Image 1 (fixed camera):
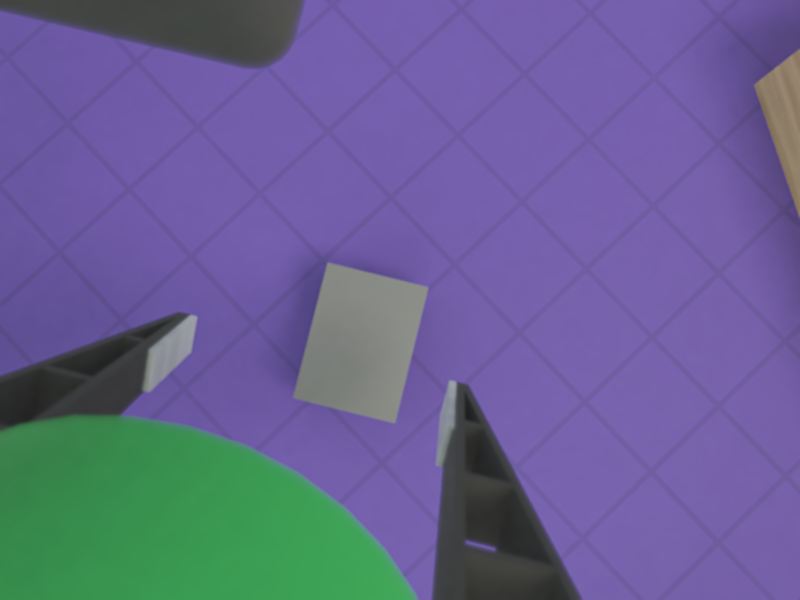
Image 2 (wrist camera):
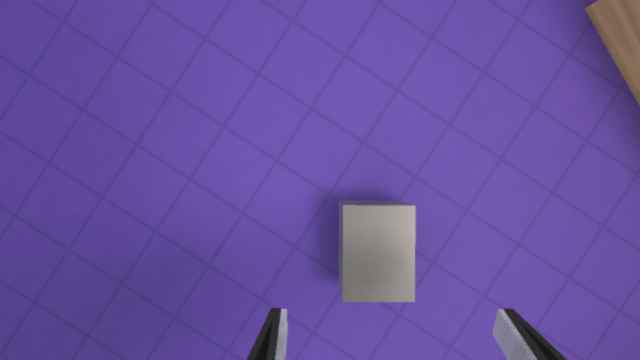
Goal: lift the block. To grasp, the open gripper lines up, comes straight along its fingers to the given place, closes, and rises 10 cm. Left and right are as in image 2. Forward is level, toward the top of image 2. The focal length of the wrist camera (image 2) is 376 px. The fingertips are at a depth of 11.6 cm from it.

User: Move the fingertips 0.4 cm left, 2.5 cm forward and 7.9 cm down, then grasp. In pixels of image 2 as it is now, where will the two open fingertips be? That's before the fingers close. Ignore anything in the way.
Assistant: (290, 212) and (414, 212)

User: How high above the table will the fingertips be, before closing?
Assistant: 0.5 cm

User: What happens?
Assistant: It's held firmly, and lifts cleanly.

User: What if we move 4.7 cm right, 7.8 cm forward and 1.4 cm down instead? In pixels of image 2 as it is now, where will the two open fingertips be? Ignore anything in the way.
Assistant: (428, 78) and (613, 80)

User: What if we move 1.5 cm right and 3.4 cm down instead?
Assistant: (330, 287) and (490, 287)

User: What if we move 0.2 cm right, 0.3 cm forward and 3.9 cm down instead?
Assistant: (298, 276) and (453, 276)
